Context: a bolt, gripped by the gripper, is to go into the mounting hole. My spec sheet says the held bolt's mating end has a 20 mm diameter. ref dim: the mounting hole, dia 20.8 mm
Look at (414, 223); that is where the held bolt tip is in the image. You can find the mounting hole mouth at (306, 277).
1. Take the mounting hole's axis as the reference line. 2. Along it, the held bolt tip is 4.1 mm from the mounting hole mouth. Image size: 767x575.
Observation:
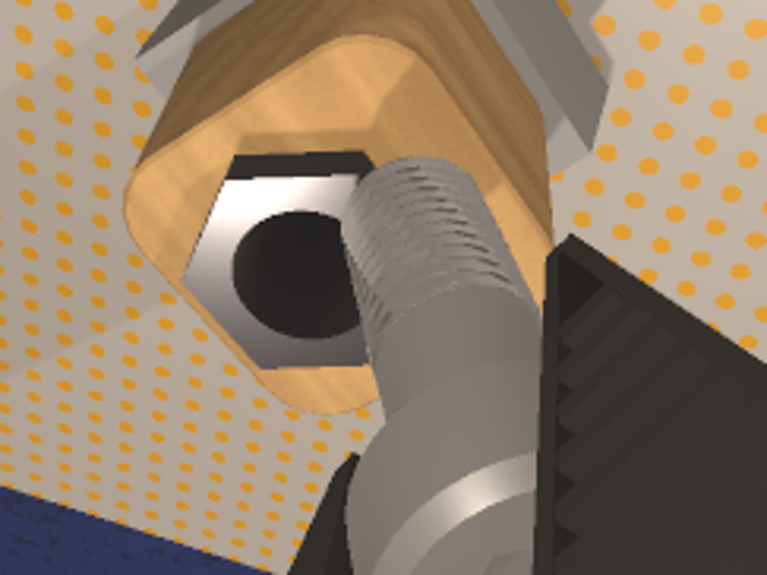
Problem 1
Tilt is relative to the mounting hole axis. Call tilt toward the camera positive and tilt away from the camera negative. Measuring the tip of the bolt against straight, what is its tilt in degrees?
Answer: -6°
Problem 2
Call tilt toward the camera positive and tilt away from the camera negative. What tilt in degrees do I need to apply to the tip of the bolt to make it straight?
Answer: +6°
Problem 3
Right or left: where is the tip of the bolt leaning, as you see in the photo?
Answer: left
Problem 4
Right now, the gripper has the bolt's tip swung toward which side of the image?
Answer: Left
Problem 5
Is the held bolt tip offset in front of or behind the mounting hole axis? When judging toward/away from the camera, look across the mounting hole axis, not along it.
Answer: In front
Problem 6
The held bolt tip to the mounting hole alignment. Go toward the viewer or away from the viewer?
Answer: Away
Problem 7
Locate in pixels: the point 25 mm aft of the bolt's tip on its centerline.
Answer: (446, 314)
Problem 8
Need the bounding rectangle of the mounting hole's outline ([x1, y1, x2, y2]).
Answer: [231, 210, 381, 339]
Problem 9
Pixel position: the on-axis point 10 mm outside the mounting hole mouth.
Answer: (298, 316)
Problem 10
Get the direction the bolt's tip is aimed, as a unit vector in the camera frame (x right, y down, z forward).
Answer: [-0.19, -0.53, 0.83]
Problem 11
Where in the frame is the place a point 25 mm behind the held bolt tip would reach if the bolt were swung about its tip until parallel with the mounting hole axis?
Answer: (404, 328)
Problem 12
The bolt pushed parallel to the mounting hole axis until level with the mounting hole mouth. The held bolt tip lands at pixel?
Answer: (415, 208)
